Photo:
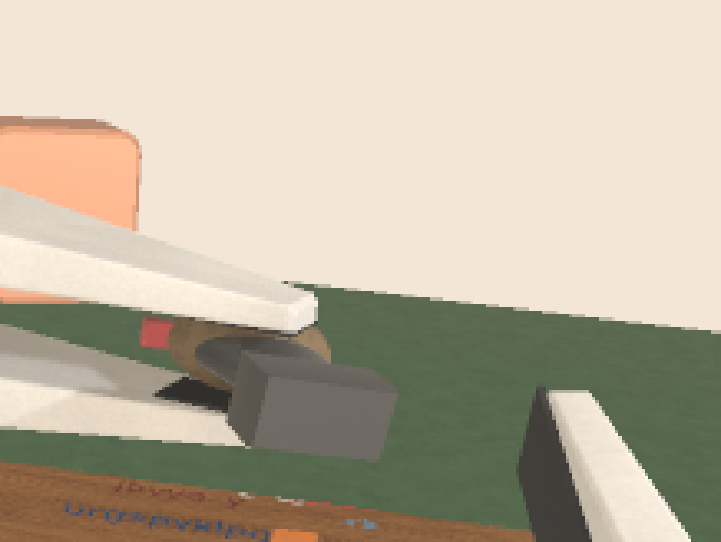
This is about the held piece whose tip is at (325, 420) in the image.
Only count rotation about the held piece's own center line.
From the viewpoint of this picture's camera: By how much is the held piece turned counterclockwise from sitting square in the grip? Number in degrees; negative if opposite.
-8
